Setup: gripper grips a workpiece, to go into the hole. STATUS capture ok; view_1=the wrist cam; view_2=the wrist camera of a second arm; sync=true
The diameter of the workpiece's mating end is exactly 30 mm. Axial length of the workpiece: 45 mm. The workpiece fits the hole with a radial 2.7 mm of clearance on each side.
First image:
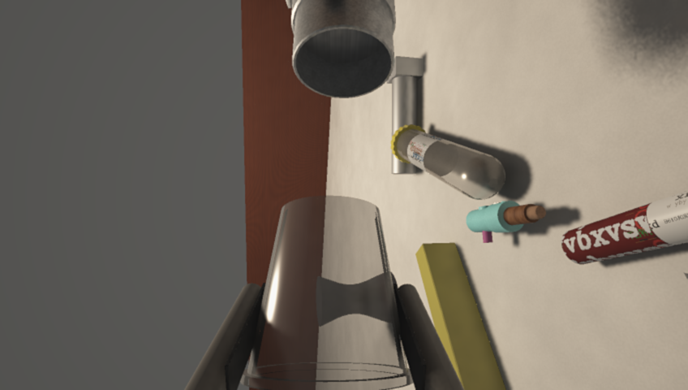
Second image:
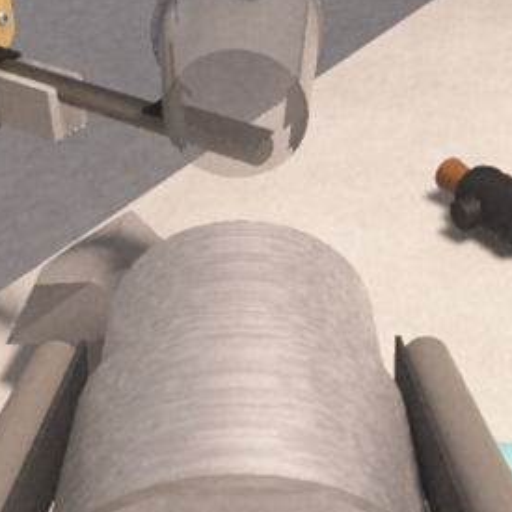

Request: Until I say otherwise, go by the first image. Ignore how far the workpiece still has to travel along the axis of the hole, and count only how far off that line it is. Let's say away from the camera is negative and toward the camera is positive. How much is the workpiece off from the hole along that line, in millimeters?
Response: +1.6 mm
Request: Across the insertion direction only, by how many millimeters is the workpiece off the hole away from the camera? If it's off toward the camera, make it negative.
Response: -1.6 mm
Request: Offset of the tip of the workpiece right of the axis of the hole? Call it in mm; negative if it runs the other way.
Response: -3.9
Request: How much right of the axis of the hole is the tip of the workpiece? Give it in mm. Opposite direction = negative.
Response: -3.9
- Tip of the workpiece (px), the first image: [330, 213]
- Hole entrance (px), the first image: [343, 67]
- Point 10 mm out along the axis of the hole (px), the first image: [343, 89]
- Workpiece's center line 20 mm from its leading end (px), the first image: [329, 279]
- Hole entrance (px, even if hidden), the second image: [242, 325]
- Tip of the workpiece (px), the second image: [236, 116]
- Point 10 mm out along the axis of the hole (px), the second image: [242, 280]
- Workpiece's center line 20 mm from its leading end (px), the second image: [237, 75]
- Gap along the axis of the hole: 57.6 mm
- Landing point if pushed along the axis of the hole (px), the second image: [230, 304]
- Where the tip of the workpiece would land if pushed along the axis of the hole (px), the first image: [333, 64]
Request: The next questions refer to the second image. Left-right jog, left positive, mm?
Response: -1.7 mm
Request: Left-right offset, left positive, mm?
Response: 1.7 mm
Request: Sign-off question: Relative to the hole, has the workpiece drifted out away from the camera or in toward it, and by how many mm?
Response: In toward the camera, 3.8 mm
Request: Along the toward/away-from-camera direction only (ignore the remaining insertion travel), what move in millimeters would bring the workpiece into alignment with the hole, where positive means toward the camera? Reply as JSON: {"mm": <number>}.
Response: {"mm": -3.8}
